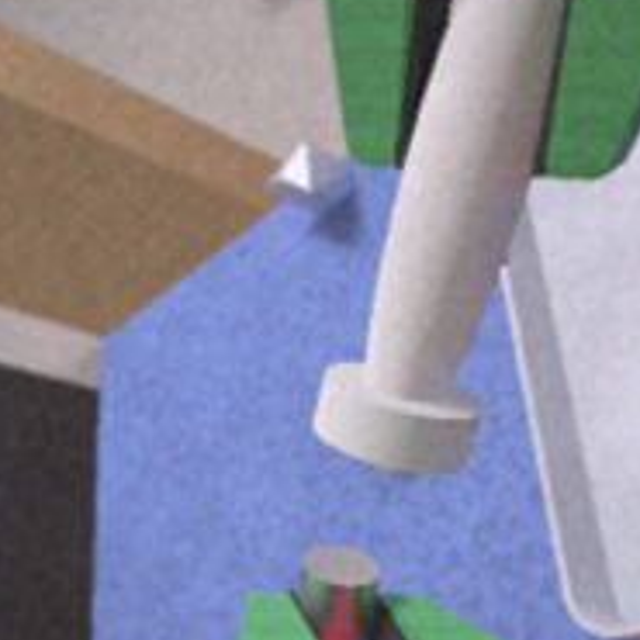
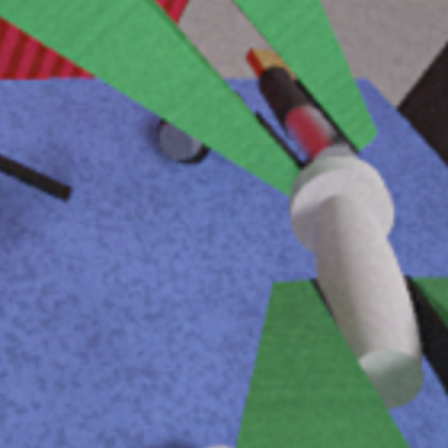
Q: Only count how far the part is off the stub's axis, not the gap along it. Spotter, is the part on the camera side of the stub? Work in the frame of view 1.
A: Yes
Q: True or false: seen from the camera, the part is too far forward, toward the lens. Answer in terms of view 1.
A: True
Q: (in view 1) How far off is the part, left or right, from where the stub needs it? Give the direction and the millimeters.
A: 4.2 mm right
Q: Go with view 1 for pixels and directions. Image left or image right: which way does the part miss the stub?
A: Image right
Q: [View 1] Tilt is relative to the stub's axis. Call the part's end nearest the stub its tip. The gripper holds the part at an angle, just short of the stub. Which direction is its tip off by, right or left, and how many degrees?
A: Left, 7 degrees
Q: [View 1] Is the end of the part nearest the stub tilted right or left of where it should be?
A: left
